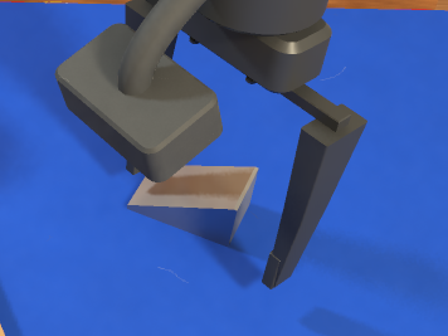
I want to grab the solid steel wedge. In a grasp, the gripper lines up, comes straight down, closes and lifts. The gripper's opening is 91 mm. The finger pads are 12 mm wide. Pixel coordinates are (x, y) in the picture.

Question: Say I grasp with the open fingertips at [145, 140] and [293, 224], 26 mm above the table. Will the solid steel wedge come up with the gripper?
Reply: No.
